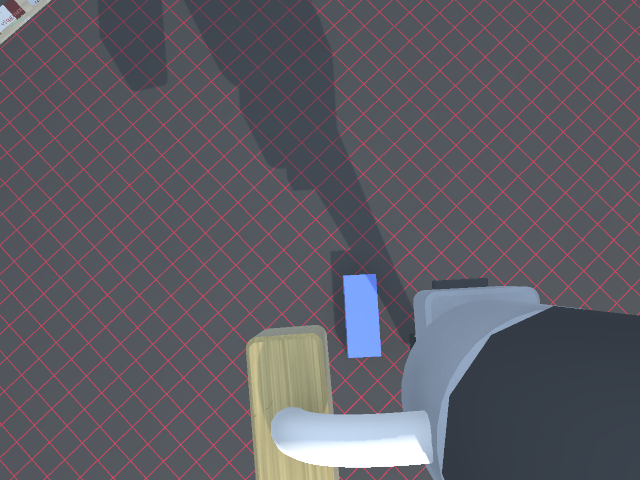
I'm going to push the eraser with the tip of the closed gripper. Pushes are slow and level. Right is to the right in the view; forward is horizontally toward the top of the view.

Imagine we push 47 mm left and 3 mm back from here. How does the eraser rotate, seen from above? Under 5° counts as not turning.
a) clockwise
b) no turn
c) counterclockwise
a
